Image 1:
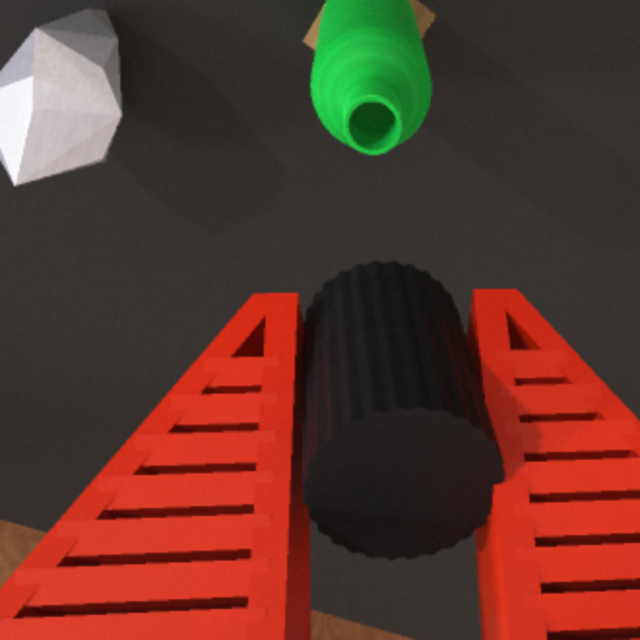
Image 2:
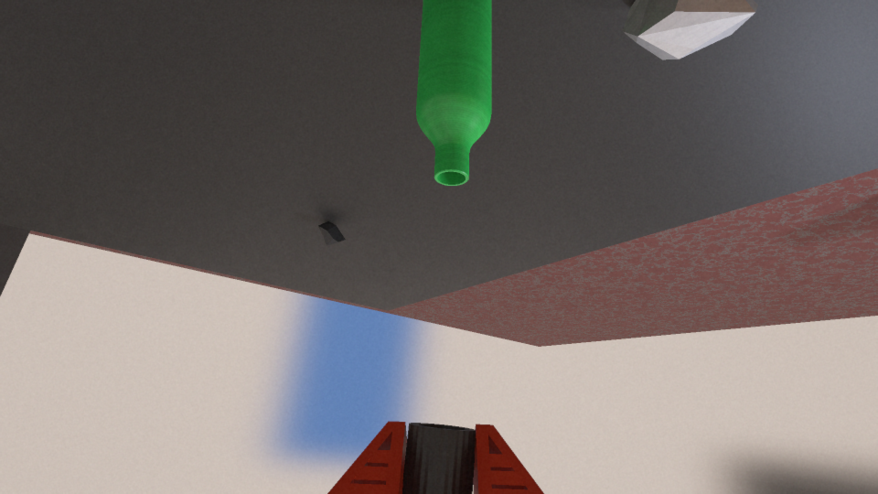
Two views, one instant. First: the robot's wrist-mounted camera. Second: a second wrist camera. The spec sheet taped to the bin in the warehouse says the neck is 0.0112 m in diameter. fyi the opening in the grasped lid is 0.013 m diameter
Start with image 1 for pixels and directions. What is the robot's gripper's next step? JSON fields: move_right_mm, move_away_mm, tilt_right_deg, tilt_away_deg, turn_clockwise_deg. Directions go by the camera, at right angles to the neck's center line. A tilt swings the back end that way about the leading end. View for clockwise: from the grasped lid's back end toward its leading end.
{"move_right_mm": -0.2, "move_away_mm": 0.0, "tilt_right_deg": -3, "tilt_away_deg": 0, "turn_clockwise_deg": 0}
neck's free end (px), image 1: (372, 126)
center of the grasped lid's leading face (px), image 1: (382, 331)
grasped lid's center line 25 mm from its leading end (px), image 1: (403, 471)
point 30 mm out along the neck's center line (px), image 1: (375, 186)
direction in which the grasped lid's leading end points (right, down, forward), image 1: [-0.14, -0.59, 0.80]
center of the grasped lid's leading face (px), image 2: (442, 426)
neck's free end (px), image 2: (451, 178)
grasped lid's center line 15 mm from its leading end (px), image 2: (437, 488)
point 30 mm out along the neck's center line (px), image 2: (448, 268)
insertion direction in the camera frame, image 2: [0.04, -0.95, 0.31]
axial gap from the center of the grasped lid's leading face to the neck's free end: 74 mm
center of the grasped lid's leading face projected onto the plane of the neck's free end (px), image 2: (450, 178)
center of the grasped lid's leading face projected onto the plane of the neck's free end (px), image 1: (373, 126)
